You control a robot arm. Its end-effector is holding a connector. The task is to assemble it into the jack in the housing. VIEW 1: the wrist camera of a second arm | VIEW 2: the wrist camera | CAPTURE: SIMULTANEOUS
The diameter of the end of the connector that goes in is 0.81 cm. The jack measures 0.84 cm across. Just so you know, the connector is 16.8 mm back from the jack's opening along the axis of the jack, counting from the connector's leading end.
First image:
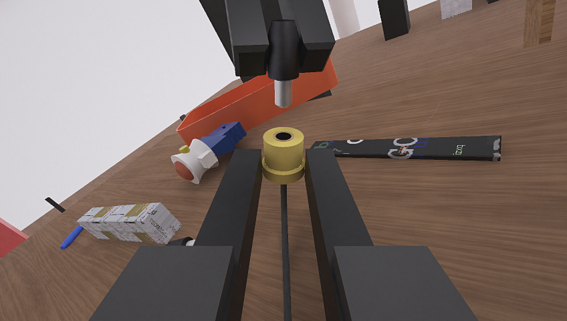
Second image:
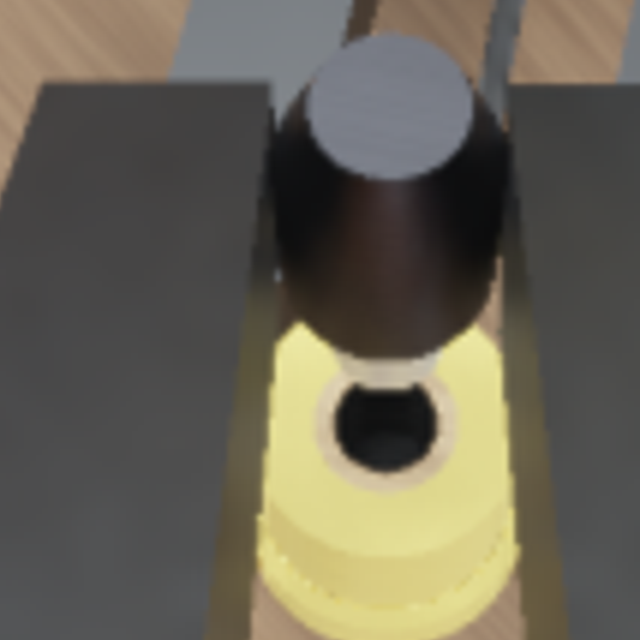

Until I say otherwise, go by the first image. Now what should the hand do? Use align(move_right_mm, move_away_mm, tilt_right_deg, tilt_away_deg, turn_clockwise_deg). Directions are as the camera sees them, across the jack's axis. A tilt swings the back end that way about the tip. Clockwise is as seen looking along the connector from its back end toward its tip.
align(0.0, 0.1, 0, 0, 0)
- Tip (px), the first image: (283, 105)
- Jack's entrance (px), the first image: (283, 136)
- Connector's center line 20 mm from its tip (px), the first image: (283, 61)
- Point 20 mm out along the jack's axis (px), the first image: (283, 99)
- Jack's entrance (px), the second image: (385, 422)
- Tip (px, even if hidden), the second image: (386, 341)
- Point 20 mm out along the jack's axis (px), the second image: (386, 325)
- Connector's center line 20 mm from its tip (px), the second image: (388, 221)
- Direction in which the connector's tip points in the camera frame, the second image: [0.00, 0.45, 0.89]
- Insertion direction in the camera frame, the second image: [0.01, 0.45, 0.89]
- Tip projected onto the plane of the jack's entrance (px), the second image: (386, 422)
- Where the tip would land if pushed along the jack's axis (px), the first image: (283, 136)
